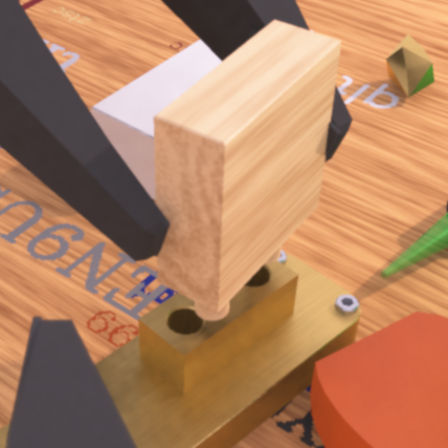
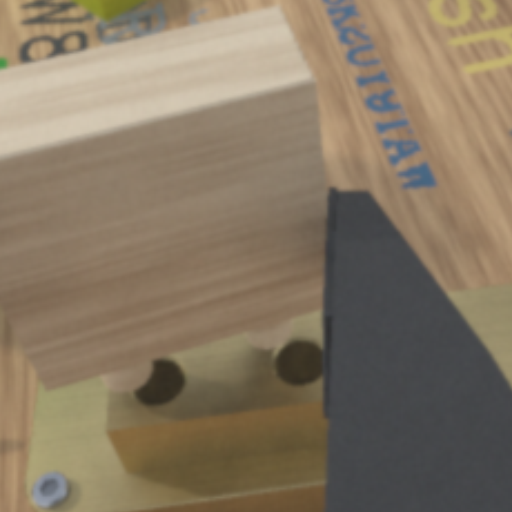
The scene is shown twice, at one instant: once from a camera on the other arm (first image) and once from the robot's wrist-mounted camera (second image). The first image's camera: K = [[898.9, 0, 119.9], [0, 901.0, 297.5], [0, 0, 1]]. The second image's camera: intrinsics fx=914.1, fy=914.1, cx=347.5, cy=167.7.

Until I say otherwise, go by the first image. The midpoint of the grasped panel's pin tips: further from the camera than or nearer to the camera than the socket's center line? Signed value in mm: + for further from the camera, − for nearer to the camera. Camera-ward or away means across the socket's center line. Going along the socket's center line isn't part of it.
1.9
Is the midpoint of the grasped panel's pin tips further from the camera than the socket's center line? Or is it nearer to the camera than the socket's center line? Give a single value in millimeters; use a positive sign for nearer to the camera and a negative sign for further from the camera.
-1.9
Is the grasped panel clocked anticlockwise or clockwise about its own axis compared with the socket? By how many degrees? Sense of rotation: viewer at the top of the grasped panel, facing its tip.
anticlockwise, 11°
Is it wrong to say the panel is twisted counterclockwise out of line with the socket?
No
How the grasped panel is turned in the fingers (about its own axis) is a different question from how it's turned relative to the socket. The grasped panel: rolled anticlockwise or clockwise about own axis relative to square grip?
anticlockwise
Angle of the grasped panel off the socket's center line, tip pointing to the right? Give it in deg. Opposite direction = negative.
0
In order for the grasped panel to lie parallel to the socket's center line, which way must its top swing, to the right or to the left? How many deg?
0°
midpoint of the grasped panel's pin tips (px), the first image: (238, 281)
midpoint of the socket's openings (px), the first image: (219, 296)
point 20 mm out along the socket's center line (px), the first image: (222, 239)
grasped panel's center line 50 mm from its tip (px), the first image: (248, 121)
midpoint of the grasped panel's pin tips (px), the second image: (199, 350)
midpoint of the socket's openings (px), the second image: (229, 370)
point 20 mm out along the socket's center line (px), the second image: (210, 303)
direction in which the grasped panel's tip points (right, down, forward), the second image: [0.05, 0.70, 0.71]
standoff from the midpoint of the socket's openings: 4.0 mm
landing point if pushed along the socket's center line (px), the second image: (203, 363)
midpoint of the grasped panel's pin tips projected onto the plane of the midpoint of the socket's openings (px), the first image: (237, 292)
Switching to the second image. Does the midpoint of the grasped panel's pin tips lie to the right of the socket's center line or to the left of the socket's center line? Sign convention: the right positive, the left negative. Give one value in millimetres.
-4.0
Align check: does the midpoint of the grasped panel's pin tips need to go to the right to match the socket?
yes
